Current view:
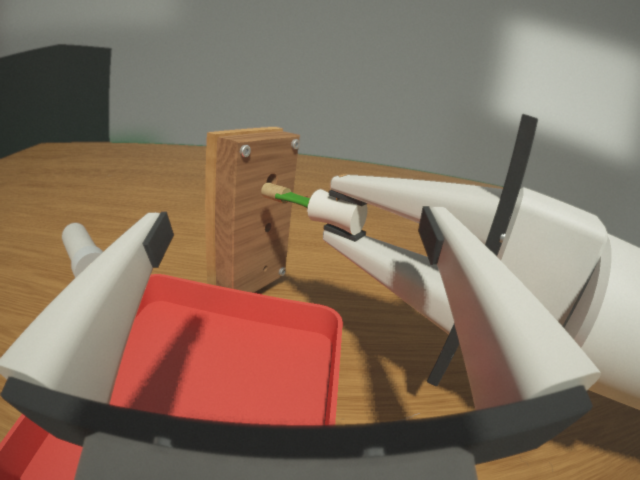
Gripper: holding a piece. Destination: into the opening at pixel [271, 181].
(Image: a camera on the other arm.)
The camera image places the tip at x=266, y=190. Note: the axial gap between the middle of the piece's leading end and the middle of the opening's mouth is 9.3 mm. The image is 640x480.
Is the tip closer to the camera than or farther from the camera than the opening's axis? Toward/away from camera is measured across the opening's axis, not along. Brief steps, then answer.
Tip at x=266, y=190, opening at x=271, y=181
Gap along the axis ≈ 9.3 mm
Pushed straight in, it lands at x=254, y=185
Its miss has a component of 15.0 px closer to the camera
Scale that way ≈ 1.1 px/mm
Offset = 15.0 / 1.1 = 13.6 mm
=> closer

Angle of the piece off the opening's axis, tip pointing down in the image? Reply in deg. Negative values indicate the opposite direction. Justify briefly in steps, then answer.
Tip at x=266, y=190
50 mm back along its center line: x=344, y=213
If it were straight, that would be at x=344, y=218
The difference has a component of 4.5 px up in the image
At about 2.13 px/mm, that's 4.5 / 2.13 = 2.1 mm
Its tail end leans asin(2.1 / 50) = 2° that way, so its tip points down in the image
=> 2

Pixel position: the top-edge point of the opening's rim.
x=274, y=174

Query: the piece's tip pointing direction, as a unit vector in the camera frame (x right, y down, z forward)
[-0.81, -0.30, 0.50]

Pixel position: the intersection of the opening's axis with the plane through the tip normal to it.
x=283, y=185
